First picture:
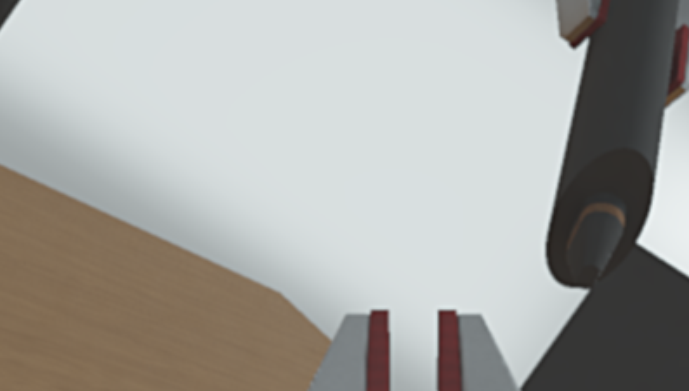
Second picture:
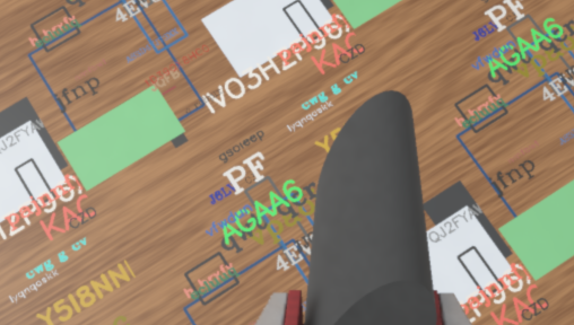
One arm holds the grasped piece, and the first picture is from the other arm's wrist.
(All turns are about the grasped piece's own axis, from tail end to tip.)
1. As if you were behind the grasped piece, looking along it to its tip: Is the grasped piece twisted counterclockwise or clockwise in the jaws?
Clockwise
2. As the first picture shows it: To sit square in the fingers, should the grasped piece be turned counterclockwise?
No
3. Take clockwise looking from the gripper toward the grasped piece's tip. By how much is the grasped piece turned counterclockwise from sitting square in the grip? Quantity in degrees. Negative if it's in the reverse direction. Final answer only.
-22
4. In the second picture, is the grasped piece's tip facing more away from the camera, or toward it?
Away
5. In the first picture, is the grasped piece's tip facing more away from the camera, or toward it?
Toward
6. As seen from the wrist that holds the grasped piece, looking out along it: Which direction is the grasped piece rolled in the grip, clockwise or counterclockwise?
Clockwise
